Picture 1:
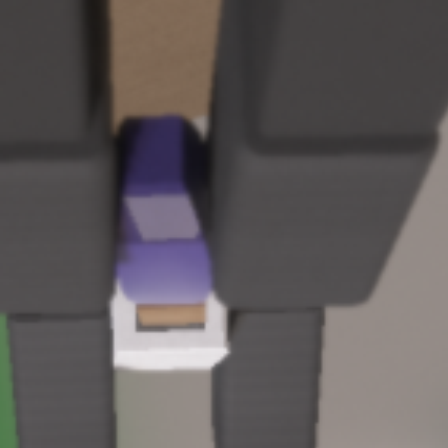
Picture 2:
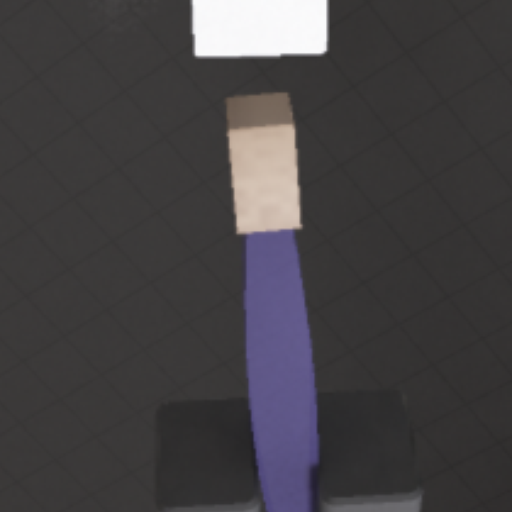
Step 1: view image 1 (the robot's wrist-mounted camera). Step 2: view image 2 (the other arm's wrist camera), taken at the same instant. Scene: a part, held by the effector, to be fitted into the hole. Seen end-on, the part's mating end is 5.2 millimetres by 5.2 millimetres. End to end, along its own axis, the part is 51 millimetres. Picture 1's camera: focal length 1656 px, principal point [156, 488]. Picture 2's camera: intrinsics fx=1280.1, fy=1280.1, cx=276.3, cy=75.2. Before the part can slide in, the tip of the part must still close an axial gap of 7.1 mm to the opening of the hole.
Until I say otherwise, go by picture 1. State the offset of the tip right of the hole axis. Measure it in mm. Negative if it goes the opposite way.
0.1
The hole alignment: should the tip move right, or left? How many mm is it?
0.1 mm left
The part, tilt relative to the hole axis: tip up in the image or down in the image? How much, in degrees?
2 degrees down
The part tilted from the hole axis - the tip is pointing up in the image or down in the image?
Down
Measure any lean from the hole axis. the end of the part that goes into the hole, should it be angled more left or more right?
left
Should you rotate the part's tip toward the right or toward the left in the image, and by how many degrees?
Toward the left, 3°
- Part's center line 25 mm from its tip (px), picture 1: [165, 238]
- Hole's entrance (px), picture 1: [169, 297]
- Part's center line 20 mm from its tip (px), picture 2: [274, 302]
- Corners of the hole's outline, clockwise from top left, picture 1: [133, 264], [202, 261], [205, 329], [136, 332]
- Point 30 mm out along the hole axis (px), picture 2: [263, 334]
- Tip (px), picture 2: [259, 110]
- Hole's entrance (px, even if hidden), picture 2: [258, 29]
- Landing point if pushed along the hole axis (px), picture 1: [169, 300]
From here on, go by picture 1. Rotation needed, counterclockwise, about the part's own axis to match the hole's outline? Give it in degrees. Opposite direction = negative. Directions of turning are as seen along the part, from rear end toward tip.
1
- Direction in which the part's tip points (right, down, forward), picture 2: [-0.06, -0.87, -0.50]
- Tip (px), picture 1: [173, 292]
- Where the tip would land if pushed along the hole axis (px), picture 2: [257, 31]
